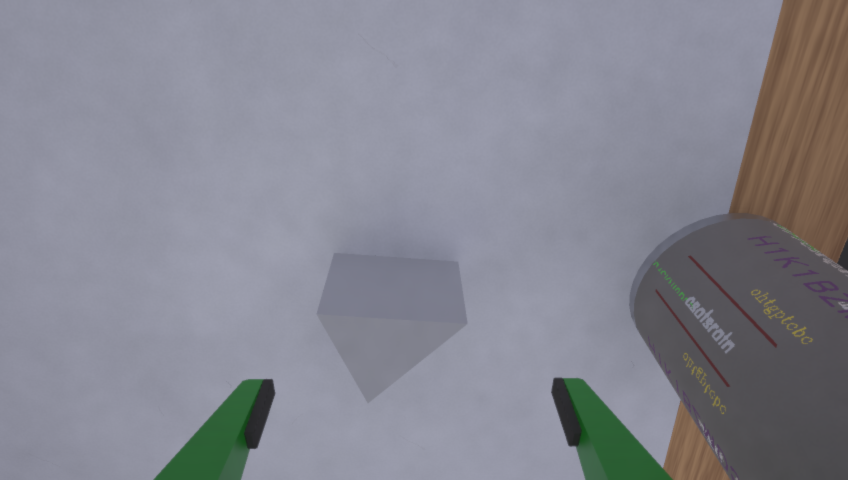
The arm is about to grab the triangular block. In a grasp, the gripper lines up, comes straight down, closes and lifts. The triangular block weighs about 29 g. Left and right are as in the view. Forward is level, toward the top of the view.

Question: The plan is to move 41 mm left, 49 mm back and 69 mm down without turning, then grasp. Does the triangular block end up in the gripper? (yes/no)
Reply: no

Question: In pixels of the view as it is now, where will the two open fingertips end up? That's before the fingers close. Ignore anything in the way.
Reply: (229, 353) and (391, 352)

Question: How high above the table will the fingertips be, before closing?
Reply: 11 mm
